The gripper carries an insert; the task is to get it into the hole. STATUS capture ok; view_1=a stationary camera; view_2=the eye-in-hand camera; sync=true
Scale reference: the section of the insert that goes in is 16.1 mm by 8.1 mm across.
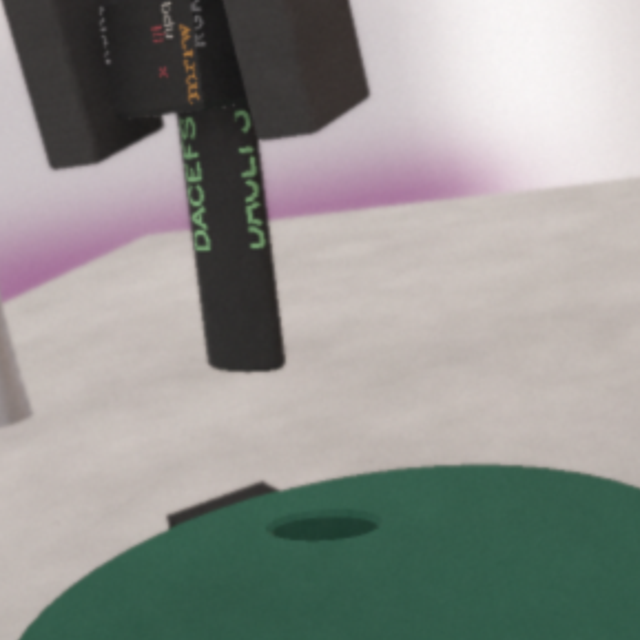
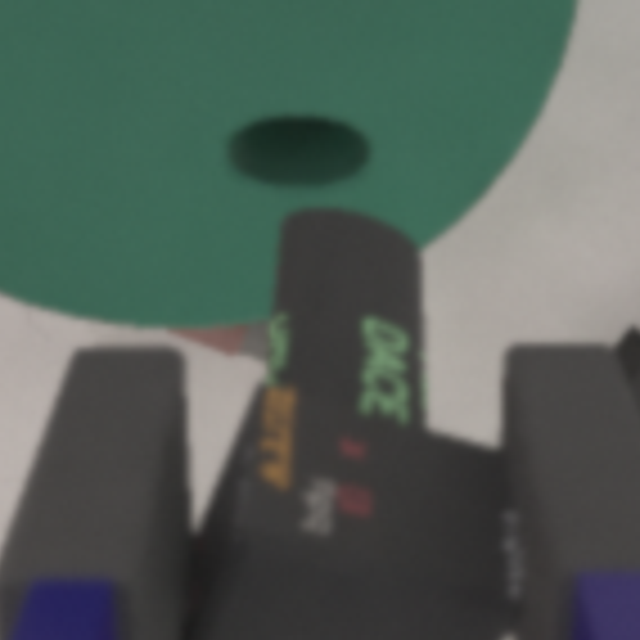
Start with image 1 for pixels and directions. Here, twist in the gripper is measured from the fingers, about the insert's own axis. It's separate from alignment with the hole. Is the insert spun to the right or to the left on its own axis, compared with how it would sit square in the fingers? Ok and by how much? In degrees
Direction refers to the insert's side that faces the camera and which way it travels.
left, 20 degrees
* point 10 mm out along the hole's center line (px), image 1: [311, 464]
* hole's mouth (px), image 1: [323, 524]
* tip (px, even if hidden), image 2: [352, 239]
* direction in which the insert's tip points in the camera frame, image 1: [0.12, 0.99, 0.09]
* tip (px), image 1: [246, 367]

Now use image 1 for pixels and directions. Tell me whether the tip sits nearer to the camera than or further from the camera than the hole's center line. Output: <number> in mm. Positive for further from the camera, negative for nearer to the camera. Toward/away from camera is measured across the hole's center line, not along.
0.9
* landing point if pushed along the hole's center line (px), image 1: [279, 531]

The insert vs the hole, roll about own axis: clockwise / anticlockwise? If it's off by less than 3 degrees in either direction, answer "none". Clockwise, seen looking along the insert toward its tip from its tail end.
clockwise
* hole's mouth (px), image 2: [298, 155]

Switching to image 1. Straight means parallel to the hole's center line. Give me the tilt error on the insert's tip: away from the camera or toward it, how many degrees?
Toward the camera, 4°
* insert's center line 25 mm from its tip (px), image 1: [226, 206]
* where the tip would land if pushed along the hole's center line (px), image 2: [350, 134]
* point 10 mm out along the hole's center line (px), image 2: [296, 191]
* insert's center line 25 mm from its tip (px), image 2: [347, 389]
